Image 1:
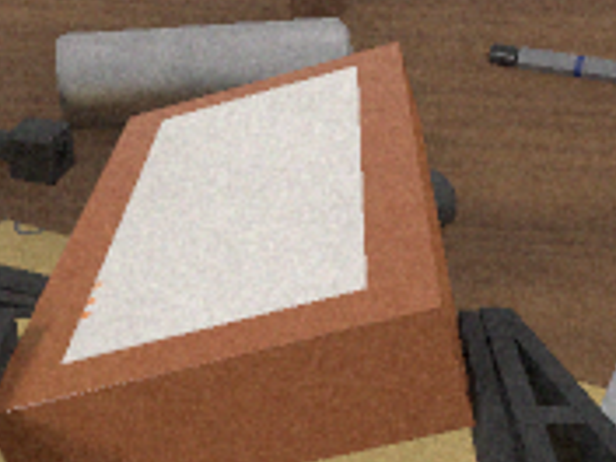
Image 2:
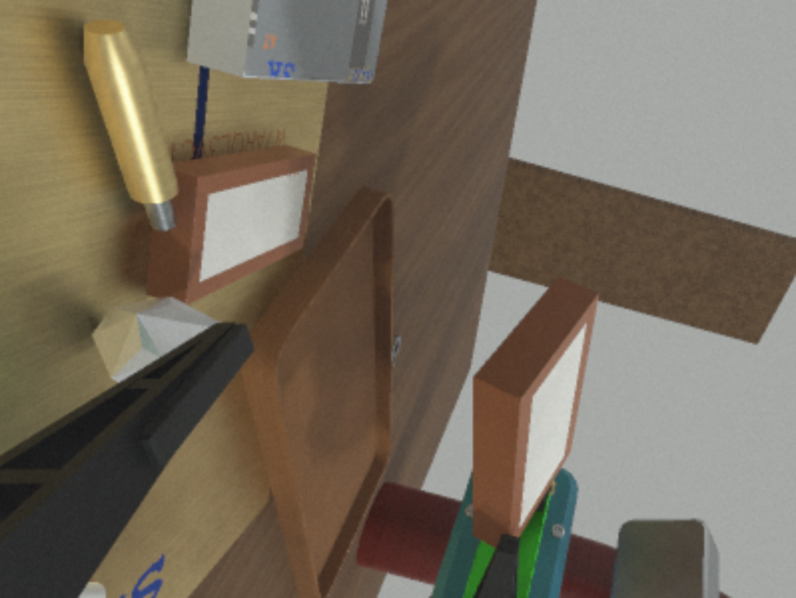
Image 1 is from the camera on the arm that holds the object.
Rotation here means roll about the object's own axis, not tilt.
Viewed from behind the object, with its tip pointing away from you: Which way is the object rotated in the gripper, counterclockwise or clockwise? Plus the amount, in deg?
counterclockwise, 17.2°
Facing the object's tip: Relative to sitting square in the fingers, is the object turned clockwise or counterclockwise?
clockwise
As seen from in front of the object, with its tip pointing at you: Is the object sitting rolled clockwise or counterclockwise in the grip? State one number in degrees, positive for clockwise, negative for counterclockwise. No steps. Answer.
17.2
